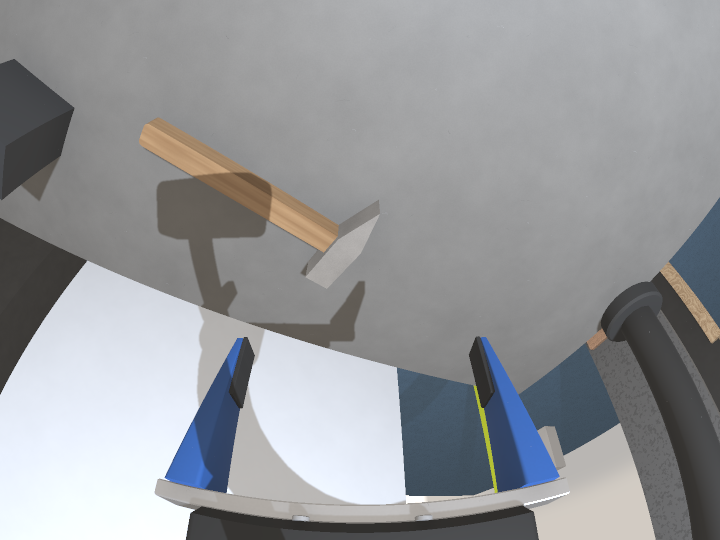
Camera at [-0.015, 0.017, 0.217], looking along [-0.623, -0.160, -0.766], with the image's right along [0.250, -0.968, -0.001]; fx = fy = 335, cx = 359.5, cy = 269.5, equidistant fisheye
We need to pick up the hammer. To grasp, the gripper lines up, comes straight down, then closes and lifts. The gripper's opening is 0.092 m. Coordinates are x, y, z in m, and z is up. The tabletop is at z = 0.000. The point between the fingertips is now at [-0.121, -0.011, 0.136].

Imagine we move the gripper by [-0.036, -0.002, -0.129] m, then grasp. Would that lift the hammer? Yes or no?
Yes

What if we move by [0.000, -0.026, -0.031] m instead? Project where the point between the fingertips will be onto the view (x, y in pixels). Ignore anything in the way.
[413, 304]

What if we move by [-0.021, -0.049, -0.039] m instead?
[435, 327]
